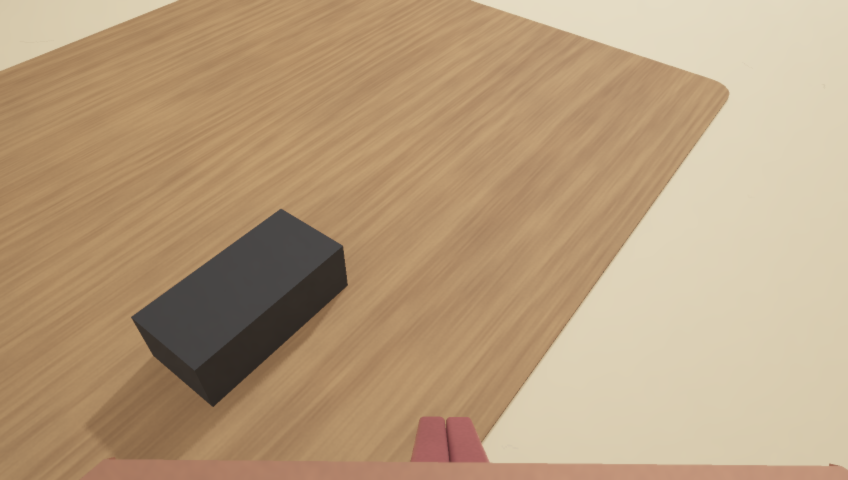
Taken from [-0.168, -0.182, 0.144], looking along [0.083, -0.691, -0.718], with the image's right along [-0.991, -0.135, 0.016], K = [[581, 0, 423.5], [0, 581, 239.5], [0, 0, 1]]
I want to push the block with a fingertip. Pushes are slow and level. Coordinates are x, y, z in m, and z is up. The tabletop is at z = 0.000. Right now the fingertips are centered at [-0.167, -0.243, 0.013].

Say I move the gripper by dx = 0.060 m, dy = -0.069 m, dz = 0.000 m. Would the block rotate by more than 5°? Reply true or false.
true
